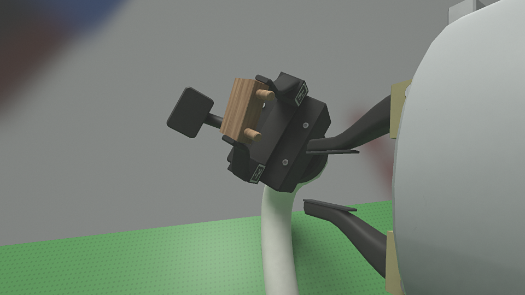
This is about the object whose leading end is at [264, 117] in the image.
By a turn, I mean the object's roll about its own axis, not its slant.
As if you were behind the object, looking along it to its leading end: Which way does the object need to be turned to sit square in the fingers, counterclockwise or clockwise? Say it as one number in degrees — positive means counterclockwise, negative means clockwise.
+13
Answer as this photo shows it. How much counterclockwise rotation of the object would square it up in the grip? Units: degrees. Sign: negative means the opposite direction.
-13
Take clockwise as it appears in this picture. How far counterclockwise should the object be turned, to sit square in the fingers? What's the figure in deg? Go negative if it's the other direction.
-13
